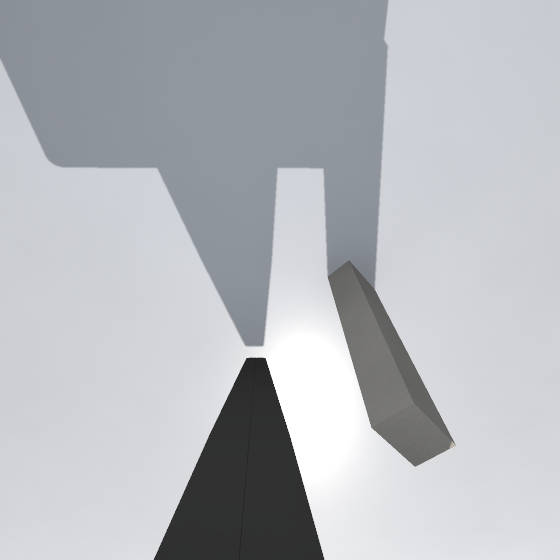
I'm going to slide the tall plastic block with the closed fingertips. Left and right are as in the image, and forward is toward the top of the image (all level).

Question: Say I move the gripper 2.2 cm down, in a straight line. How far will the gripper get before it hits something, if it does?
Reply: About 0.7 cm

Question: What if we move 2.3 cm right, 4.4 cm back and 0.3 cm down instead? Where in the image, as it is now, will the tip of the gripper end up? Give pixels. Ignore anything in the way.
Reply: (299, 420)
